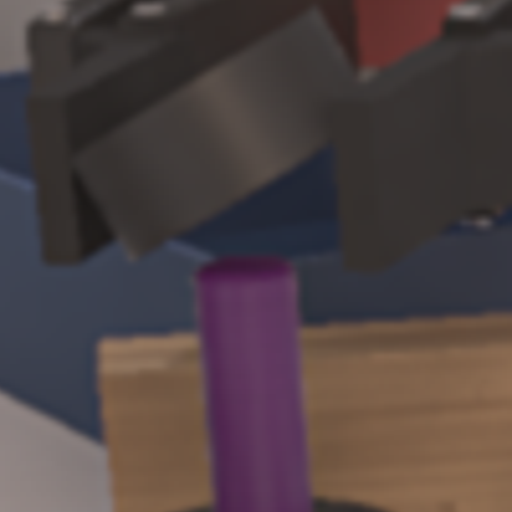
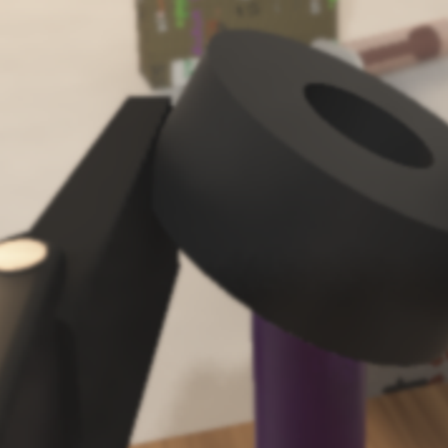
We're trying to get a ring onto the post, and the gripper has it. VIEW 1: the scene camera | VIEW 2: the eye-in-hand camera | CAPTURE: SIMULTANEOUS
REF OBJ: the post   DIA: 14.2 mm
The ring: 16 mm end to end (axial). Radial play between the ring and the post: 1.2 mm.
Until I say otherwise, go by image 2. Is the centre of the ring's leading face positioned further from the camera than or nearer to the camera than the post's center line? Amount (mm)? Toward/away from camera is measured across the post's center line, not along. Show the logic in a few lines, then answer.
Image 2: bottom at [300, 240], post at [307, 290]
Image 1: bottom at [254, 186], post at [242, 264]
Let g be the gap along the axis, d the offset away from image 2's camera, and s the offset to the right in image 2
s ≈ -0.7 mm
In image 2 it looks 5.5 mm out along the axis: 0.86 g + 0.52 d = 5.5
In image 1 it looks 10.5 mm out along the axis: 0.98 g - 0.21 d + 0.07 s = 10.5
Solving: g = 9.6 mm, d = -5.3 mm
=> 5.3 mm nearer

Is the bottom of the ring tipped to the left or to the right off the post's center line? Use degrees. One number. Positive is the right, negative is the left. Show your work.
Bottom at [300, 240]
10 mm back along its center line: [342, 169]
If it were straight, that would be at [298, 159]
The difference has a component of 43.0 px to the right
At about 8.89 px/mm, that's 43.0 / 8.89 = 4.8 mm
Its top leans asin(4.8 / 10) = 29° that way, so its bottom points to the left
=> -29

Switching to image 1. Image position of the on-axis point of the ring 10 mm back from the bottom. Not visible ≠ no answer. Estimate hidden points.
[216, 123]

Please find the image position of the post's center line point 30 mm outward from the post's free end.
[224, 45]

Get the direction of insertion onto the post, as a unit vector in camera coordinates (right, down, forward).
[0.04, 0.91, 0.41]

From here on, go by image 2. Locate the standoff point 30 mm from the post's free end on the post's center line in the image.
[303, 56]

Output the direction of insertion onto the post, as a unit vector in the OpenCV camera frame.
[0.02, 0.97, 0.25]

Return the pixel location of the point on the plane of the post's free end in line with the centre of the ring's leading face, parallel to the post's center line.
[301, 315]

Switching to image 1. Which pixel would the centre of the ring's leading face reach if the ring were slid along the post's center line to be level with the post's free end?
[260, 255]
